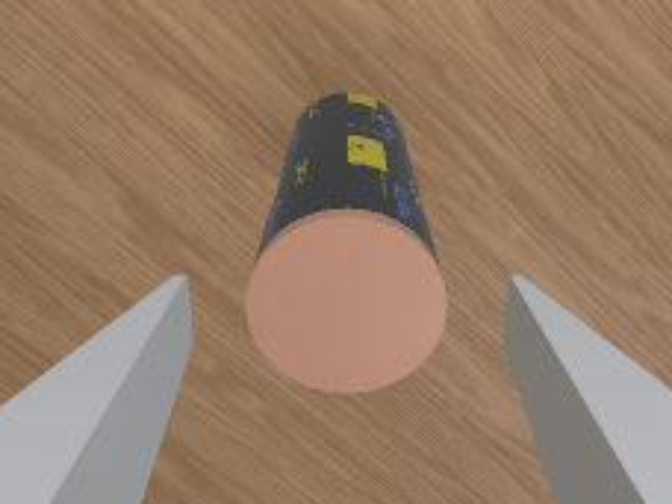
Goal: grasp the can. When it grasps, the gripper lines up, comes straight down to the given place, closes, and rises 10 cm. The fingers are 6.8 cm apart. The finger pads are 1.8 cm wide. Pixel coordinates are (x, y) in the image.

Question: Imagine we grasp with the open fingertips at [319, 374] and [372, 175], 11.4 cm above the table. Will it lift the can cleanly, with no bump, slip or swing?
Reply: Yes.
